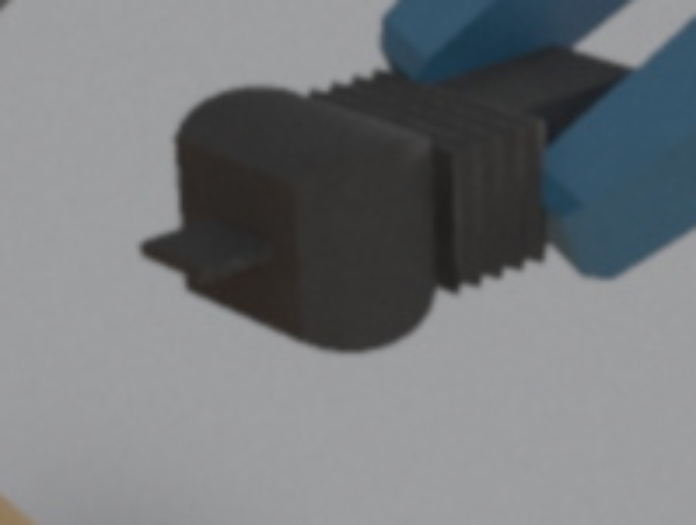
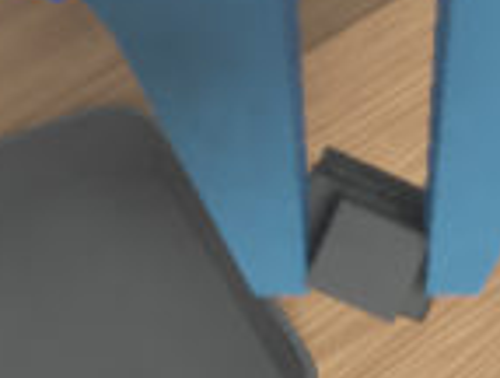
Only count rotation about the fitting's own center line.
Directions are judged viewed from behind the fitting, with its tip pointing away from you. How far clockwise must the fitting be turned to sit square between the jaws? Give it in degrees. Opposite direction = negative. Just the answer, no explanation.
-24

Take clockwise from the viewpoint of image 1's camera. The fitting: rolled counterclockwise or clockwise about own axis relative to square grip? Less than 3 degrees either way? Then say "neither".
Counterclockwise

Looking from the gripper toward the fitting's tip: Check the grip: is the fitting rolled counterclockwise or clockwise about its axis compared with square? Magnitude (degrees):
Clockwise, 24 degrees

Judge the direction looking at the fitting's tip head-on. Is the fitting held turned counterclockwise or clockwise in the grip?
Counterclockwise
